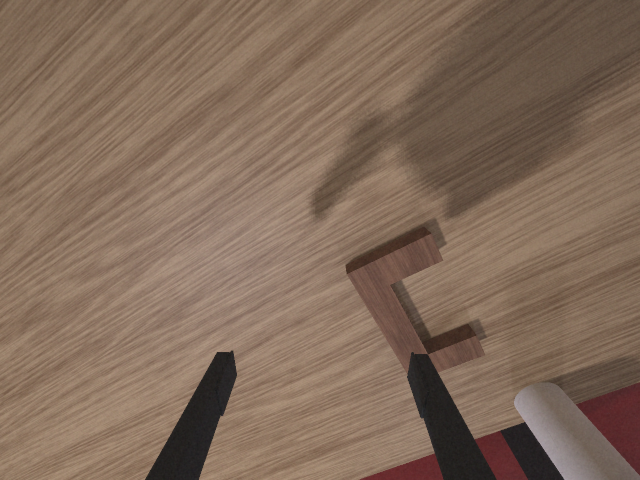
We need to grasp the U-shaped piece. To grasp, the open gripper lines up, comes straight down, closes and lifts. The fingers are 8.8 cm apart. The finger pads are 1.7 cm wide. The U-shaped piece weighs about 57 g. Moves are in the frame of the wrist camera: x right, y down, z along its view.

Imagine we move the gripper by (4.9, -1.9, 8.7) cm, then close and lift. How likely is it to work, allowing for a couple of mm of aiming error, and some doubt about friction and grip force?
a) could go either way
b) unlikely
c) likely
a

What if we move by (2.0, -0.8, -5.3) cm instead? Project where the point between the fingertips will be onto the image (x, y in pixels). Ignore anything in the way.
(388, 416)

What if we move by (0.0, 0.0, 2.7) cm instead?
(321, 343)
